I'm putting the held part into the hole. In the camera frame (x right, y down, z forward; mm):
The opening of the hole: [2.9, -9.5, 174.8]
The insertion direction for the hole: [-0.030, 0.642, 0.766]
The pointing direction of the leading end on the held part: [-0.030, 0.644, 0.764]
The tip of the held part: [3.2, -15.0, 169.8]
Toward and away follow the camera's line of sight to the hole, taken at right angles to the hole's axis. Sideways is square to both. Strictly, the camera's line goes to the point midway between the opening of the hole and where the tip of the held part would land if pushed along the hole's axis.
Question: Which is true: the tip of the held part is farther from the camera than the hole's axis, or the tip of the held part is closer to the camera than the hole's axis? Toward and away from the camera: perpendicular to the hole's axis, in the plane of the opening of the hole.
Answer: Farther
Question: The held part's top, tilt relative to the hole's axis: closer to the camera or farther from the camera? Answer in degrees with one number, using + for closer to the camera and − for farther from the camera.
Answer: 0
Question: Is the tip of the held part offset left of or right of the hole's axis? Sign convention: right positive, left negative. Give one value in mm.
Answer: 0.1
